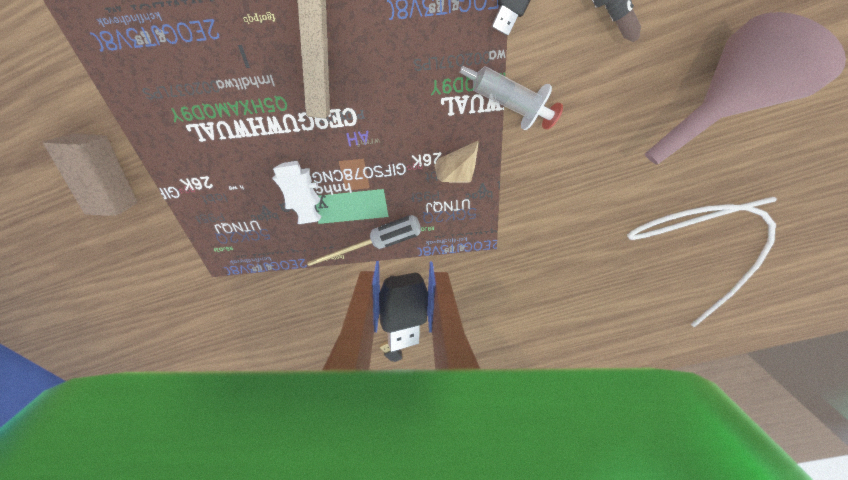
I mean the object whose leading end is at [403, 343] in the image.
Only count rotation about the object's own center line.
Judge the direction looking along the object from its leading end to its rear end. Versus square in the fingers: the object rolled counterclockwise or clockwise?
clockwise

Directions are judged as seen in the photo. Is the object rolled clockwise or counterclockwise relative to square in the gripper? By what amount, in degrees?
19.4° counterclockwise

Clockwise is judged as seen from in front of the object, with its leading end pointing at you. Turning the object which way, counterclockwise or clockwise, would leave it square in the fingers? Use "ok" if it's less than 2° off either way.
counterclockwise

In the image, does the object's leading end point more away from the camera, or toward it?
away
